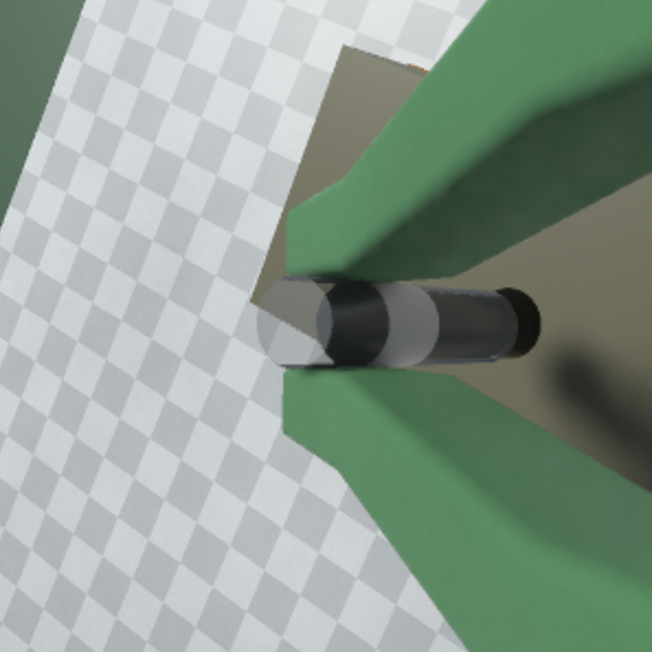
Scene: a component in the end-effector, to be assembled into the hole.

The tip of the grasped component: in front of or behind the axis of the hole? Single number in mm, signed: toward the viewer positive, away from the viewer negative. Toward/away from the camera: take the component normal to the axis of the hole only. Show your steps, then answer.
Tip at (487, 326), hole at (508, 323)
Gap along the axis ≈ 15.1 mm
Pushed straight in, it lands at (526, 324)
Its miss has a component of 18.6 px toward the viewer
Scale that way ≈ 5.4 px/mm
Offset = 18.6 / 5.4 = 3.4 mm
So: 3.4
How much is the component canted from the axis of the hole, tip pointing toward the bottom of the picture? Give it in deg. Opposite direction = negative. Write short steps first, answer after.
Tip at (487, 326)
50 mm back along its center line: (299, 322)
If it were straight, that would be at (306, 338)
The difference has a component of 16.4 px toward the top of the picture
At about 8.18 px/mm, that's 16.4 / 8.18 = 2.0 mm
Its rear end leans asin(2.0 / 50) = 2° that way, so its tip points toward the bottom of the picture
So: 2
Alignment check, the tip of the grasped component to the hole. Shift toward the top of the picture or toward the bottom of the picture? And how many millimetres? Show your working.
Tip at (487, 326), hole at (508, 323)
Gap along the axis ≈ 15.1 mm
Pushed straight in, it lands at (526, 324)
Its miss has a component of 2.0 px toward the bottom of the picture
Scale that way ≈ 5.89 px/mm
Offset = 2.0 / 5.89 = 0.3 mm
So: Up, 0.3 mm
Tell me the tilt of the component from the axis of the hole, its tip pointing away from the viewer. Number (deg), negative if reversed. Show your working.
If it were straight, the component would be seen about 26° from end-on
It's seen about 27° from end-on
Its rear end leans 27 - 26 = 1° away from the viewer, so its tip points toward the viewer
So: -1
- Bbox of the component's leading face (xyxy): [458, 294, 517, 359]
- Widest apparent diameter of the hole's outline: 71 px
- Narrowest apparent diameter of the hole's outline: 65 px
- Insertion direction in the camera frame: [0.53, -0.01, 0.85]
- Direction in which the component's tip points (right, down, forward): [0.55, 0.03, 0.84]
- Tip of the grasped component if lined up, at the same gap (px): (468, 326)
